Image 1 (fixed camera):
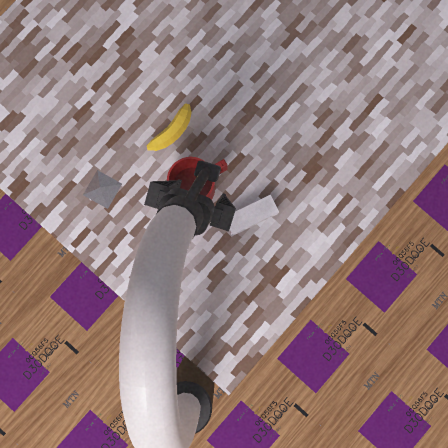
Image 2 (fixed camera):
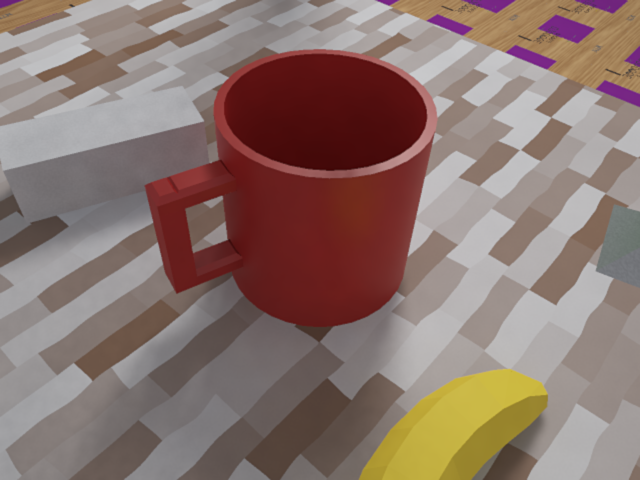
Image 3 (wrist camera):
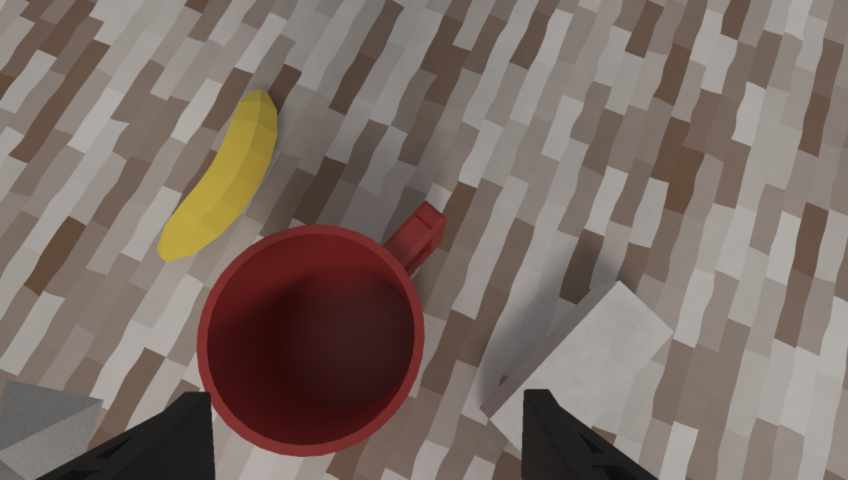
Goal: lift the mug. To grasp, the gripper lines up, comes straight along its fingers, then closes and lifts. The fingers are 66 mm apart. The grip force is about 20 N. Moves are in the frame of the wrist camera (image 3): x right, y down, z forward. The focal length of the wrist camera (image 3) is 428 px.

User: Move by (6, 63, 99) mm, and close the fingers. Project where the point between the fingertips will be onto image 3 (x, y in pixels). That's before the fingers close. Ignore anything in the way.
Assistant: (410, 474)

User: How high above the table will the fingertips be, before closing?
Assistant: 23 mm

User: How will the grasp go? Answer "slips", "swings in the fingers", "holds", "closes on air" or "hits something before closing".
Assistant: closes on air

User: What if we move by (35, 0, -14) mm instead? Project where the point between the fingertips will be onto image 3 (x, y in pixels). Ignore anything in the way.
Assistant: (550, 469)

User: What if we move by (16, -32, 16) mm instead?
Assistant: (439, 278)

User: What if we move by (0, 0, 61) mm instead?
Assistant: (390, 357)
